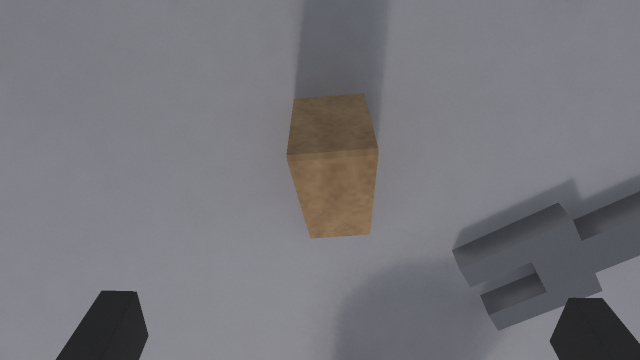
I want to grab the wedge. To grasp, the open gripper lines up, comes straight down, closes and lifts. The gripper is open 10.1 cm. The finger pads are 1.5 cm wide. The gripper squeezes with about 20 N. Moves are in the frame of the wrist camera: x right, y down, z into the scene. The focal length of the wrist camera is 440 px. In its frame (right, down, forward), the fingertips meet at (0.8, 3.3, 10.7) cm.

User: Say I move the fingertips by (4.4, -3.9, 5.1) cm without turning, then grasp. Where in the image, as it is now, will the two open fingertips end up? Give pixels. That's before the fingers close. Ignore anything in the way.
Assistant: (323, 162) and (604, 167)

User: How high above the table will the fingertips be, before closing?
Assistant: 0.6 cm

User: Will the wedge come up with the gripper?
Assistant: No
